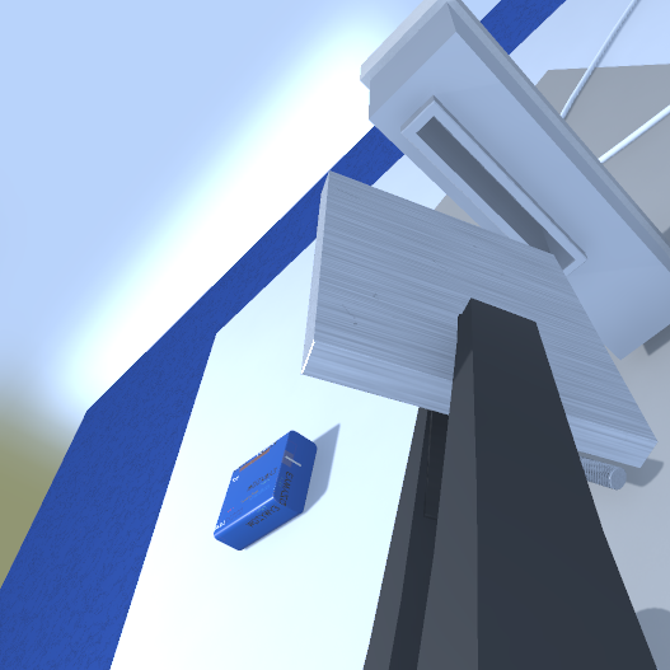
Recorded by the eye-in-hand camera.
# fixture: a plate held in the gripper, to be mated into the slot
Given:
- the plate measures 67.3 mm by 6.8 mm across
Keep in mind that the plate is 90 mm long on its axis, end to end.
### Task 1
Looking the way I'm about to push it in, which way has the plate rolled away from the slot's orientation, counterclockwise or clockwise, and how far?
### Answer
Counterclockwise, 23°.
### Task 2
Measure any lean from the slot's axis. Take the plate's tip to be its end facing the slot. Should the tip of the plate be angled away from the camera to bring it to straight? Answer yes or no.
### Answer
no
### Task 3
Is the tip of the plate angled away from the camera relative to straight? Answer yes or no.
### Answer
yes
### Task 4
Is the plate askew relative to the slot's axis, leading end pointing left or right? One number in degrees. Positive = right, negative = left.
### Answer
-3
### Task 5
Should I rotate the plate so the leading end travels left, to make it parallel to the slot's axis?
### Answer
no
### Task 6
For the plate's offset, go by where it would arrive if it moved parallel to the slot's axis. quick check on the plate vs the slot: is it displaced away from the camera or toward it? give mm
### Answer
toward the camera, 10.0 mm
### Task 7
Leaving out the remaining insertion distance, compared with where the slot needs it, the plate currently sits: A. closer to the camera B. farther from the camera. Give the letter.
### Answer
A
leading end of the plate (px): [443, 225]
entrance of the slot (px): [501, 201]
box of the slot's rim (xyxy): [415, 115, 575, 274]
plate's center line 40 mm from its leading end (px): [460, 288]
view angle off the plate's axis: 22°
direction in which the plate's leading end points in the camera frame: [-0.16, -0.52, 0.84]
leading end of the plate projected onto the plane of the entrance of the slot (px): [437, 184]
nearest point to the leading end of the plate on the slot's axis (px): [513, 242]
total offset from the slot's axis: 20.9 mm
